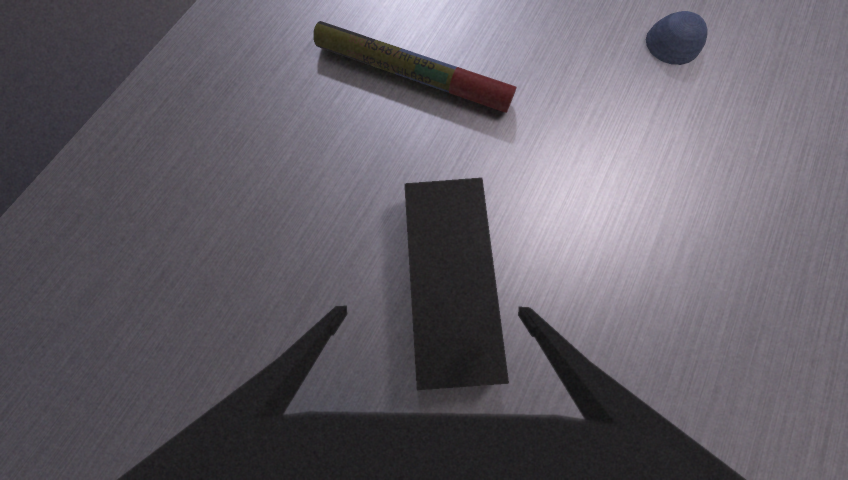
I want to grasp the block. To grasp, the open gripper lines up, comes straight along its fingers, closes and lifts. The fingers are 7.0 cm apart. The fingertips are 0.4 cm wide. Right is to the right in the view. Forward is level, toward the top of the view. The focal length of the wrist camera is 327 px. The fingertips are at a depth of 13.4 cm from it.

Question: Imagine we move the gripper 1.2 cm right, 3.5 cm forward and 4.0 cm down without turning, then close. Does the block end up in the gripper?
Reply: Yes

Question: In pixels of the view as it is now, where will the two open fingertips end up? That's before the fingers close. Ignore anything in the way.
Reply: (389, 248) and (516, 248)

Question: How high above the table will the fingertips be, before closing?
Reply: 1.2 cm

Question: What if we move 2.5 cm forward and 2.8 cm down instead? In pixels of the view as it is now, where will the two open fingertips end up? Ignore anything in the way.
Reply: (363, 262) and (500, 263)

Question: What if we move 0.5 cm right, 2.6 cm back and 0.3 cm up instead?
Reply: (354, 379) and (539, 382)

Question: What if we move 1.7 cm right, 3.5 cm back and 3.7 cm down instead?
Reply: (396, 385) and (539, 387)

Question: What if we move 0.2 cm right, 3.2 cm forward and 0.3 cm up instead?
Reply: (354, 234) and (518, 234)

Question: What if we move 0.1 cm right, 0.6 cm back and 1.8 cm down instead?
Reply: (357, 326) and (510, 327)

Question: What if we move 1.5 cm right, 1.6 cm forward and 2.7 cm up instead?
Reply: (374, 259) and (579, 260)

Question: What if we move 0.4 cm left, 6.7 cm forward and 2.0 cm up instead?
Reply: (334, 137) and (507, 136)

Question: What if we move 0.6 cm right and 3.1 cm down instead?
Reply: (373, 313) and (513, 314)
